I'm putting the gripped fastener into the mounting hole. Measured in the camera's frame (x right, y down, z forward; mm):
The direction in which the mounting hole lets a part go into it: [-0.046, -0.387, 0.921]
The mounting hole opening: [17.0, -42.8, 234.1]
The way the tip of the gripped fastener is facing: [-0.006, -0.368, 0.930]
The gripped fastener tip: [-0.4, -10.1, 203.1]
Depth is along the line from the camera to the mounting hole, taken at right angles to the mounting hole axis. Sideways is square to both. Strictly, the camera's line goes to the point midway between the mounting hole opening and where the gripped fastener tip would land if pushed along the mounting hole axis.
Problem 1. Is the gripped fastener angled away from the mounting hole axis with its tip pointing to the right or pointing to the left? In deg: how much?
2° right
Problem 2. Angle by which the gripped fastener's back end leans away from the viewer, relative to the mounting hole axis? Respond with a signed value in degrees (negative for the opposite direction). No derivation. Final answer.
-2
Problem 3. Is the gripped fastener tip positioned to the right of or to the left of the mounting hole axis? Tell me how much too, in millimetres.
23.6 mm left
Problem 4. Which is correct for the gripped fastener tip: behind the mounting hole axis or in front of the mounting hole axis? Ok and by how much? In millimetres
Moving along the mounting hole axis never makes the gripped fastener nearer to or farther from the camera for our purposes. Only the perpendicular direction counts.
11.9 mm behind
